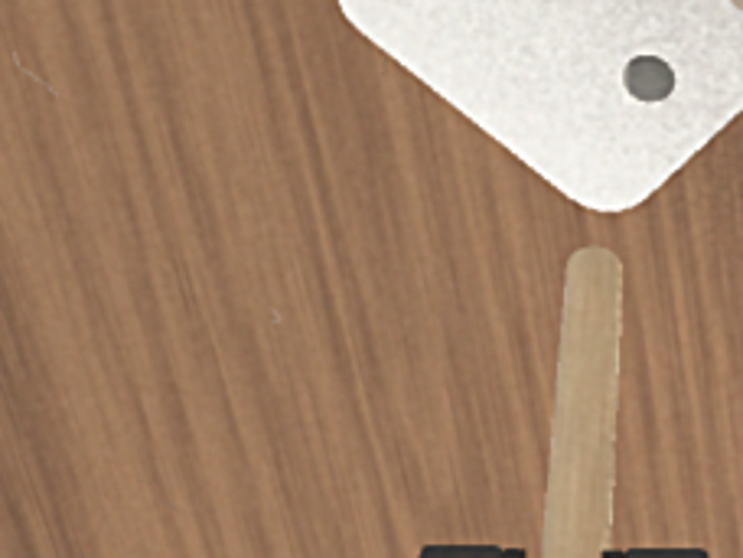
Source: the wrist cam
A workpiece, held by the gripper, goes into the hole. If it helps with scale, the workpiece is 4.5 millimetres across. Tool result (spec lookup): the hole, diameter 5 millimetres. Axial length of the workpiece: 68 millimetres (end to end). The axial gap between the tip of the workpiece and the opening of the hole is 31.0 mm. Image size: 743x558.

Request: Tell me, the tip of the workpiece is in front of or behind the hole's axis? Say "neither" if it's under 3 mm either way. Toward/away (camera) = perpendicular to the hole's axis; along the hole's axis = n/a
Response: neither
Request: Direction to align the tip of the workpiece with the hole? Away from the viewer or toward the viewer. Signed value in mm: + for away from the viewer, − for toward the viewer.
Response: -0.2
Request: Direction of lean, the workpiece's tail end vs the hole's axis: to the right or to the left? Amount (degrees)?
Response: Right, 7 degrees
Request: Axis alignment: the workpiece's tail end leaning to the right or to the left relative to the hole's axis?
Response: Right
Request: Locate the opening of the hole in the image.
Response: [648, 78]
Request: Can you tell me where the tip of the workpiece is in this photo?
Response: [594, 270]
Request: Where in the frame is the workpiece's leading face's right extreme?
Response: [621, 275]
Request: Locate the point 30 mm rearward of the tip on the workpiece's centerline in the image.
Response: [577, 533]
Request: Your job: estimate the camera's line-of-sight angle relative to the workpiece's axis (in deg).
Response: 35 degrees
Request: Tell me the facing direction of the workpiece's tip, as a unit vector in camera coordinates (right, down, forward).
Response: [0.02, -0.52, 0.85]
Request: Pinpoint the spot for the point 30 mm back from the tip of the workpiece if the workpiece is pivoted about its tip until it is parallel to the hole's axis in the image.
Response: [520, 528]
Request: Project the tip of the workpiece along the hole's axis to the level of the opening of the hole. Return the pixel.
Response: [648, 81]
